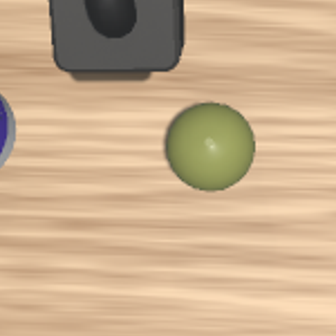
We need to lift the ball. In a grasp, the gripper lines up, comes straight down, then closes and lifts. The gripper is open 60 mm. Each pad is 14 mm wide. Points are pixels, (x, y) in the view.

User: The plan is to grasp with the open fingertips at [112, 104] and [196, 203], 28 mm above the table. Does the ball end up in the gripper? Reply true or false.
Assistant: false
